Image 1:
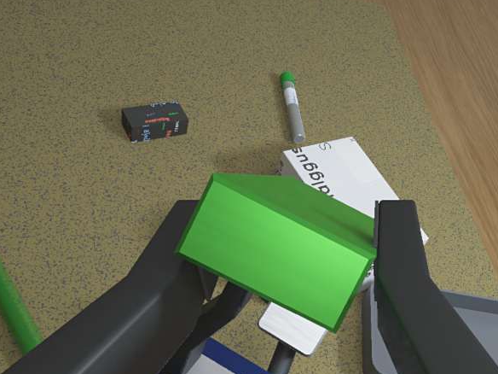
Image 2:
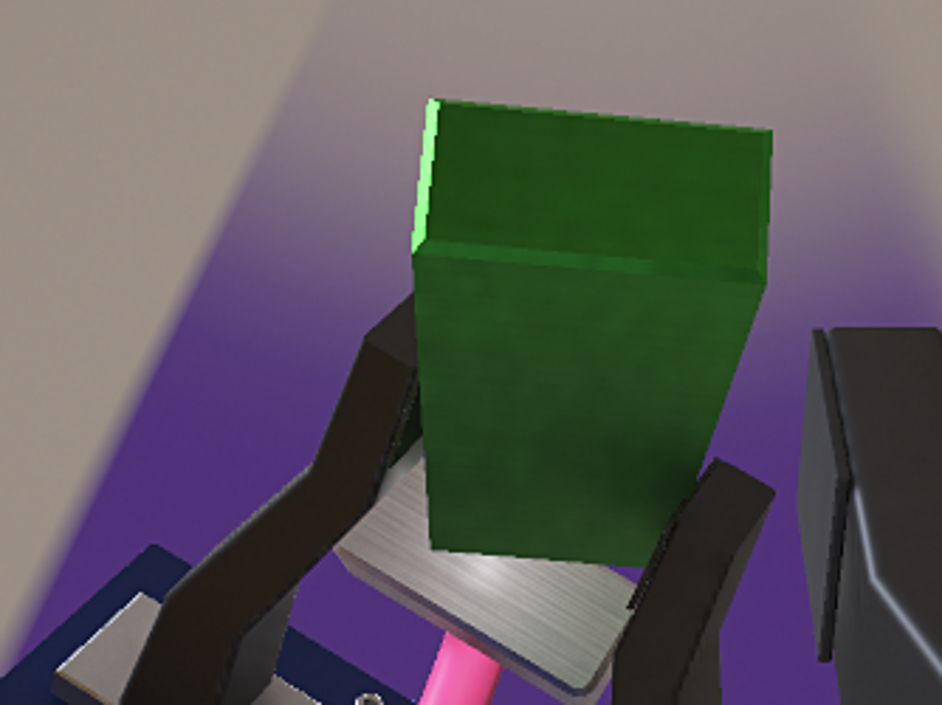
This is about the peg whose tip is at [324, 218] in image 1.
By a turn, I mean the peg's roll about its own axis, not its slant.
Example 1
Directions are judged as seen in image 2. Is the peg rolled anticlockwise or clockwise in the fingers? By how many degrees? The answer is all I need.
27° anticlockwise
